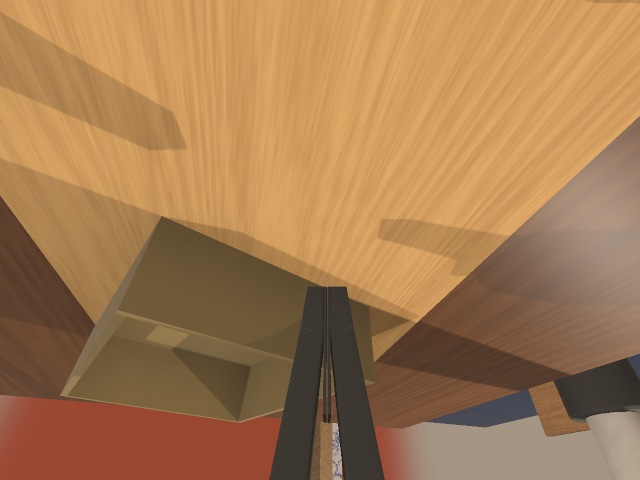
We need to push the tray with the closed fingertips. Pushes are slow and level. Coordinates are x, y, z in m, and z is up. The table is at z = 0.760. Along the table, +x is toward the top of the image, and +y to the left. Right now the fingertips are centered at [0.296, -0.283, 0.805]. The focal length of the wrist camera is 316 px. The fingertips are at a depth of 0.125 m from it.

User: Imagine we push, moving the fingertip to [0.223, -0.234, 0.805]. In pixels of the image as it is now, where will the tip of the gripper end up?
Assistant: [238, 358]

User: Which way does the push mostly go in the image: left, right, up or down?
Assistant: left

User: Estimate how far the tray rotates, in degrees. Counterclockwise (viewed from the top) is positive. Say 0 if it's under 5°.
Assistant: 0
